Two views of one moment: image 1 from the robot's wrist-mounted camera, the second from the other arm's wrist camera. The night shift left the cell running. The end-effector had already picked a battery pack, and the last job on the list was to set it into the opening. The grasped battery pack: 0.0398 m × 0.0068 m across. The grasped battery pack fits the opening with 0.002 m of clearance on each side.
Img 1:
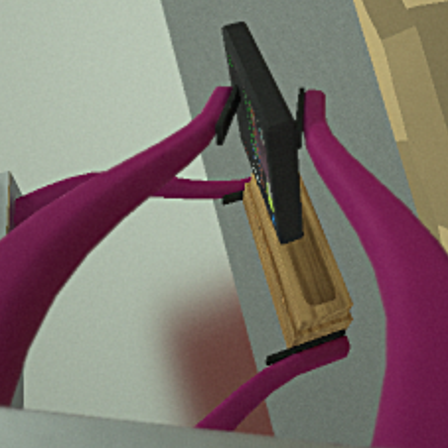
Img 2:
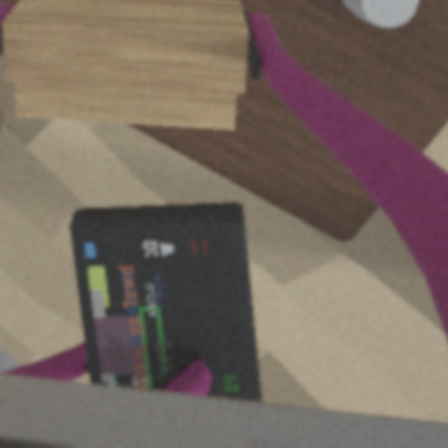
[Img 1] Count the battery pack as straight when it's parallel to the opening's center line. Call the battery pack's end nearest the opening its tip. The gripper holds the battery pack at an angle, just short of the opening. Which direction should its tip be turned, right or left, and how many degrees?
Left, 11 degrees

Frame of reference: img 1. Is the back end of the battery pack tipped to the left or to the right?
left

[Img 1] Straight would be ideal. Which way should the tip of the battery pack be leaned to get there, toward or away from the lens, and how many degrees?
Away from the lens, 2°

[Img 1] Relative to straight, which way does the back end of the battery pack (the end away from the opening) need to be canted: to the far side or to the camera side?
Camera side

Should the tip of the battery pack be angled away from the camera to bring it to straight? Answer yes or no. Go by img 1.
yes

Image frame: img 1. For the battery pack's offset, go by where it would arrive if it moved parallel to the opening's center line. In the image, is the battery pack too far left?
Yes

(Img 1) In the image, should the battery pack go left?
No

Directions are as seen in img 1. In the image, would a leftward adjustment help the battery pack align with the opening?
No

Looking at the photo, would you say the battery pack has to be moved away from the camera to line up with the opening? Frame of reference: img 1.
No

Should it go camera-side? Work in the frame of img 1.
Yes.

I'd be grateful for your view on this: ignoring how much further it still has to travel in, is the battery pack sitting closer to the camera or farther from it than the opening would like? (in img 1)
farther

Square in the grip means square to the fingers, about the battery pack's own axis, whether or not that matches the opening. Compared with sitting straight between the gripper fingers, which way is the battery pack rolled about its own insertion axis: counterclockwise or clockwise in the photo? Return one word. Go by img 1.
counterclockwise

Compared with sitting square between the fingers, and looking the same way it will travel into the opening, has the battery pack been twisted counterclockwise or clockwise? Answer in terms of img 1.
counterclockwise
